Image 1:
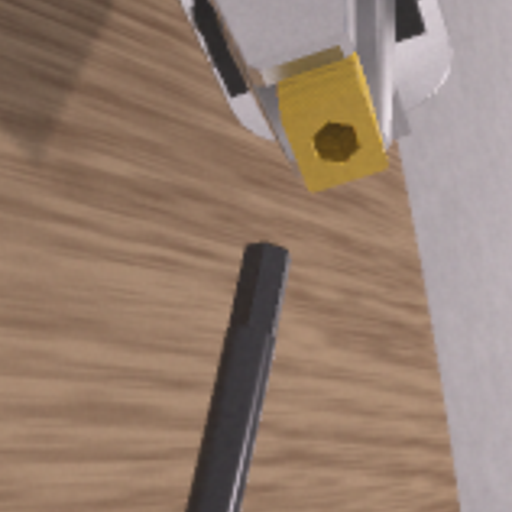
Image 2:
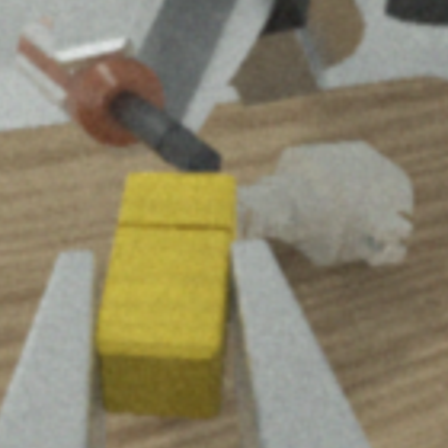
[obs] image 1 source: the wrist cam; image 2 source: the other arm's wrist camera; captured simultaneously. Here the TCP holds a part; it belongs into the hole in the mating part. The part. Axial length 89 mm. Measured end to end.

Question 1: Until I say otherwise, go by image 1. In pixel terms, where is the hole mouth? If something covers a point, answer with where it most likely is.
[335, 143]
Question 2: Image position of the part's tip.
[268, 250]
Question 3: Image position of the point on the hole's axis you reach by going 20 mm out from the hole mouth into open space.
[353, 235]
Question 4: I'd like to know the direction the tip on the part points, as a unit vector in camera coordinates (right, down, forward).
[0.24, -0.92, 0.31]
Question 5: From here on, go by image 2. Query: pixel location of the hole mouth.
[183, 211]
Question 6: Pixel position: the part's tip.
[204, 165]
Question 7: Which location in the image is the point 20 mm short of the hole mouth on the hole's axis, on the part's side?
[198, 99]
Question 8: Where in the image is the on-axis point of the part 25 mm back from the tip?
[144, 121]
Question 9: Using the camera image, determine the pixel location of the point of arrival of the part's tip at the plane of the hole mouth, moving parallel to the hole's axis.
[190, 273]
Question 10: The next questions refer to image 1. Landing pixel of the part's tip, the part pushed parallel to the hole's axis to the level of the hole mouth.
[261, 163]
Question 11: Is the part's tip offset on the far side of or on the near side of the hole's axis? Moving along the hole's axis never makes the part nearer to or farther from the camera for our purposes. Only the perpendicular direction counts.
far side
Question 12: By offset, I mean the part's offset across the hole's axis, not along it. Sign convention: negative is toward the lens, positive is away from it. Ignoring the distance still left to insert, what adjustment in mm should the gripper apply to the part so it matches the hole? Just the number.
-1.4
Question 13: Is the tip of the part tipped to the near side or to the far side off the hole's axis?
near side
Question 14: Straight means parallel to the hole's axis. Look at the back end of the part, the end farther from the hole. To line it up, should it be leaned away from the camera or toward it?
Toward it
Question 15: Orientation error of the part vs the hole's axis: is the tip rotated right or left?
right
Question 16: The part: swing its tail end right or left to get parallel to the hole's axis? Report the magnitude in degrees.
16° right
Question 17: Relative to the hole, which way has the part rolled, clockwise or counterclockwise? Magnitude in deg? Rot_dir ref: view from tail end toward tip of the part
14° clockwise
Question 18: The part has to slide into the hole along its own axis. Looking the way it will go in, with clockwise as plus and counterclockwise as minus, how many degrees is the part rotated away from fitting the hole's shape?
+14°
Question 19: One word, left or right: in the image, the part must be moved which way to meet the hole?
right
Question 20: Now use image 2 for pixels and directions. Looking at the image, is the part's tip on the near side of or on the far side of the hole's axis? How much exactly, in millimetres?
9.1 mm to the far side
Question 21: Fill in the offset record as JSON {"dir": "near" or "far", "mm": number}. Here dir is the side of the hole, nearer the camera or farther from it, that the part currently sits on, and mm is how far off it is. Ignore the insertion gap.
{"dir": "far", "mm": 9.1}
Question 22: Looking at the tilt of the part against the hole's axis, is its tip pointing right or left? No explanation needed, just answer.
right
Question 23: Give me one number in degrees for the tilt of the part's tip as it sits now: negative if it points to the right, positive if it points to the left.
-21°
